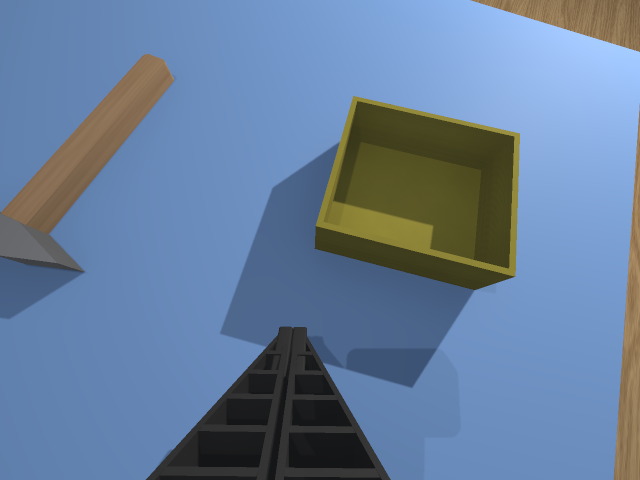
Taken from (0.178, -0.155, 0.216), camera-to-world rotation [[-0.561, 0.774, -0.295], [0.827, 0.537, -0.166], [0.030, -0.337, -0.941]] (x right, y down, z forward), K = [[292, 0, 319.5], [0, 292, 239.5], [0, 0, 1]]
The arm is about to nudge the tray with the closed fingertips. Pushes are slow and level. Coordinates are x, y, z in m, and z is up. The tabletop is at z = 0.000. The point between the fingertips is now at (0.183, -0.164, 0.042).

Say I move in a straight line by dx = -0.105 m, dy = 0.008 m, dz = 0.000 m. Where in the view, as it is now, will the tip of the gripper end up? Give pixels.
(396, 210)

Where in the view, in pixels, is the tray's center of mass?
(411, 197)

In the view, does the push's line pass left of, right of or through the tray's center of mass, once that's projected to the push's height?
Through it

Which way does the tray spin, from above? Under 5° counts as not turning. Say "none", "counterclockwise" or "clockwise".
none

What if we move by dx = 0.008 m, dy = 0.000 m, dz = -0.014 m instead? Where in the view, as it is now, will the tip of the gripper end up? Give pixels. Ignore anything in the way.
(286, 353)
